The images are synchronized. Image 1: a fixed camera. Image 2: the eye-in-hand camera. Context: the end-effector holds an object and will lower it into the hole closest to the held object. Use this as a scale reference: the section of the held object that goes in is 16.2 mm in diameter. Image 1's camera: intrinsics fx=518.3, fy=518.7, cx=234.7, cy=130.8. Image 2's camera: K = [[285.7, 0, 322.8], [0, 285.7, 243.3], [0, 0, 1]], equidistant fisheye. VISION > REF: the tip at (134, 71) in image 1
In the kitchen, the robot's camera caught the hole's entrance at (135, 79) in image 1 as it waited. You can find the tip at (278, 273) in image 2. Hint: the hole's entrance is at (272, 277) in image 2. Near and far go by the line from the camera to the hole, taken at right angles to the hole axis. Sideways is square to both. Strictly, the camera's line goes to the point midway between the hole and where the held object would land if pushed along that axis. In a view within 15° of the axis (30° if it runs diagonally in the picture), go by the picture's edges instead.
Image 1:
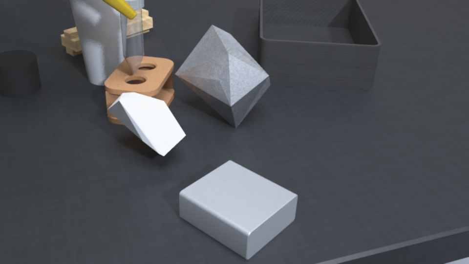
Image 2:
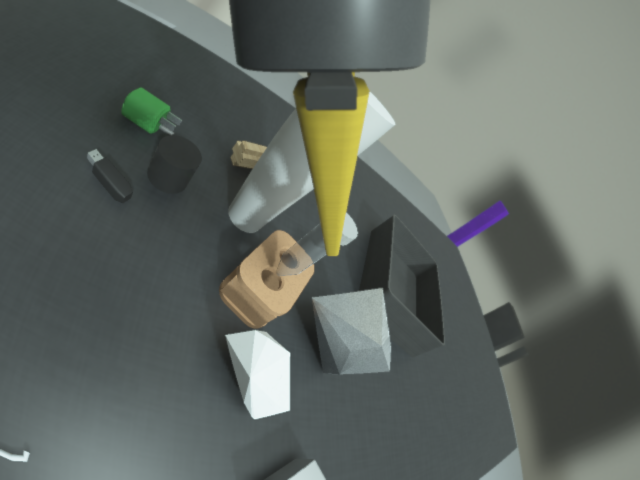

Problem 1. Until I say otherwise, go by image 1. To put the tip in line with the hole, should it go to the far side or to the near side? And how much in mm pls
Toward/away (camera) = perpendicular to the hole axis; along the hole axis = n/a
far side, 0.2 mm
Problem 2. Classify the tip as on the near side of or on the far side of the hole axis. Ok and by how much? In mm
near side, 0.2 mm
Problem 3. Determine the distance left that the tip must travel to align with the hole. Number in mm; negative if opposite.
-0.1
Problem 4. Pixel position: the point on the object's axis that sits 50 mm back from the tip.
(130, 10)
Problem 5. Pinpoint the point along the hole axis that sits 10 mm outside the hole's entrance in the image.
(134, 67)
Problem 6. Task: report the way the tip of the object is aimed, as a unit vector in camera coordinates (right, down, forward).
[-0.04, 0.85, 0.52]
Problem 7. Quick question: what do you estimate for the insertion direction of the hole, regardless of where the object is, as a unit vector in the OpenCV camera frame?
[-0.04, 0.85, 0.52]
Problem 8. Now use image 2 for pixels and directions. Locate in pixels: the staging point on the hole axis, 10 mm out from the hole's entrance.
(281, 271)
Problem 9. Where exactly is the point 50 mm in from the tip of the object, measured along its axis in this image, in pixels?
(330, 233)
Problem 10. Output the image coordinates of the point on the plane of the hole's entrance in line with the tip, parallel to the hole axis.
(272, 277)
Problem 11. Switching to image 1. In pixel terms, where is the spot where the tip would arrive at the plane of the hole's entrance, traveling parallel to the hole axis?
(135, 79)
